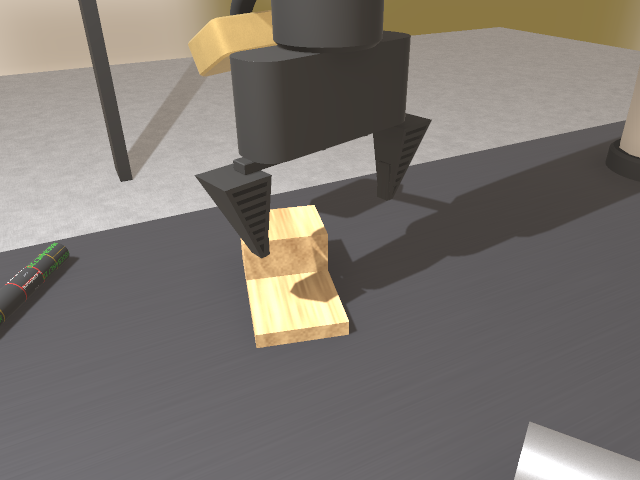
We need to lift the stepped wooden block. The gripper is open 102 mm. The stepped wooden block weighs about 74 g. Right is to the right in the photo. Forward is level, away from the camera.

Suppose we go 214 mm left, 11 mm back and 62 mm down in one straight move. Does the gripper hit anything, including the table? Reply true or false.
true
